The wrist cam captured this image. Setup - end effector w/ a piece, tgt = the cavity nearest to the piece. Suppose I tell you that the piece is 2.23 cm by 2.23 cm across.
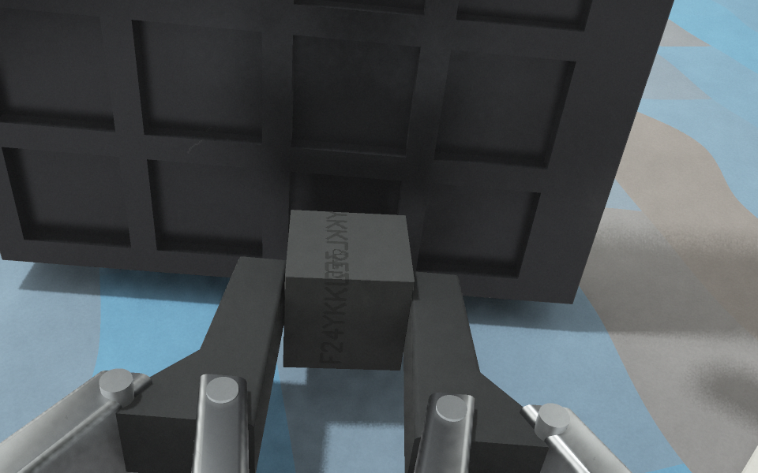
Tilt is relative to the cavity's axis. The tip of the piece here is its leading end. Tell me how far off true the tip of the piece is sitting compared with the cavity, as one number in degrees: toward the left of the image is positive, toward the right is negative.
3°
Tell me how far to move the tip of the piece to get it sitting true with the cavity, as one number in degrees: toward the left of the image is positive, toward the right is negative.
-3°
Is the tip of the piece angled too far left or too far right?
Too far left
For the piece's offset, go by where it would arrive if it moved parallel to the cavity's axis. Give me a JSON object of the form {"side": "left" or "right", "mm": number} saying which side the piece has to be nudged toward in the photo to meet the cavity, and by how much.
{"side": "left", "mm": 1.0}
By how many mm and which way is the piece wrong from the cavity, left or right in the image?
1.0 mm right
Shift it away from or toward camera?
Toward
